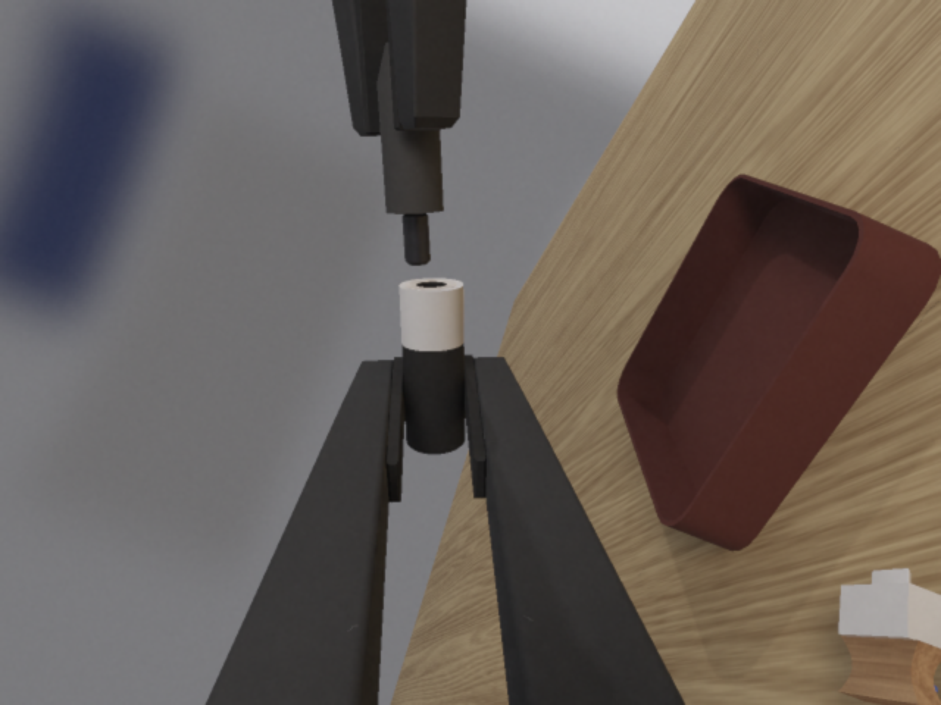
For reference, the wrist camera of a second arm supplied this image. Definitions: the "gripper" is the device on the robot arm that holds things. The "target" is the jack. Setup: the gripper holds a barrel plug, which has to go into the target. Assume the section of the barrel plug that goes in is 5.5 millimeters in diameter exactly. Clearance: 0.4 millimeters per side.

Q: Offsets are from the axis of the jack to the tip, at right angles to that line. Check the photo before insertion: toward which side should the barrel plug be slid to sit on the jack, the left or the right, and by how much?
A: The right, 2.6 mm

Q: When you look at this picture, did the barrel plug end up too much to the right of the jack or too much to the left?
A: left

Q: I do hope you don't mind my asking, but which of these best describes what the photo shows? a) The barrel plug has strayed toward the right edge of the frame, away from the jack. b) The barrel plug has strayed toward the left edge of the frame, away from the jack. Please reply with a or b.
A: b

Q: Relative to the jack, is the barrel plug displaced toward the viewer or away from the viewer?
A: Away from the viewer

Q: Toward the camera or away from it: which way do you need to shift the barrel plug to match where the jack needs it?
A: Toward
